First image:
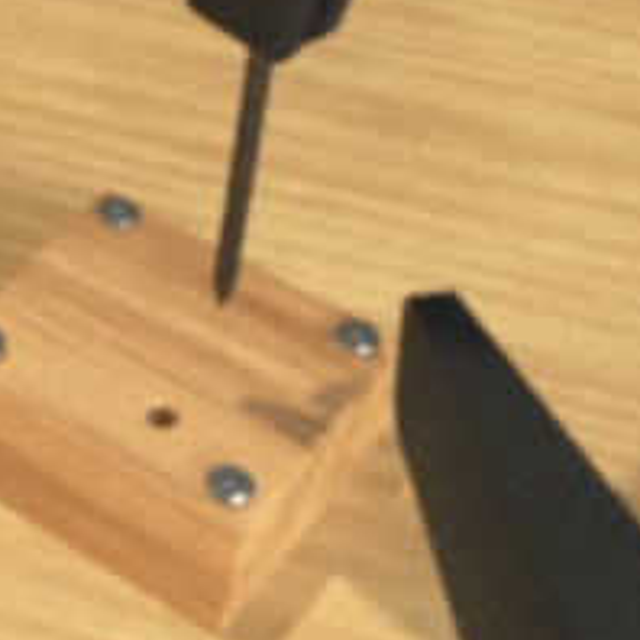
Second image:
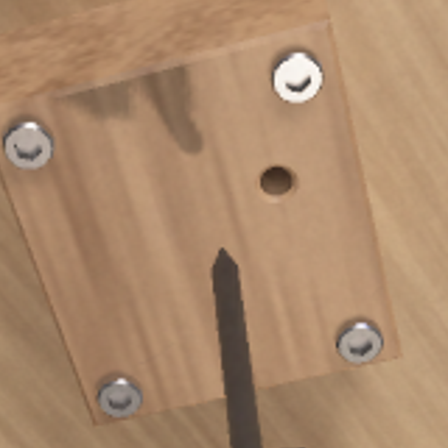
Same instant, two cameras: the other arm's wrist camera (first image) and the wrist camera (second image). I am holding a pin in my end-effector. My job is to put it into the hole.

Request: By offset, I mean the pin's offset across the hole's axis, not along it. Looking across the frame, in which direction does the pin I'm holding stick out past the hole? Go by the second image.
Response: To the left.
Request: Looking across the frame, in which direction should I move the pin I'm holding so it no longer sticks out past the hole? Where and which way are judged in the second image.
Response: To the right.
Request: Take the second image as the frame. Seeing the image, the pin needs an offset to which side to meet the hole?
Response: The right
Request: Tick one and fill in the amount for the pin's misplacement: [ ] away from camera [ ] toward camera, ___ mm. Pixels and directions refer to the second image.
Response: Toward camera, 1.1 mm
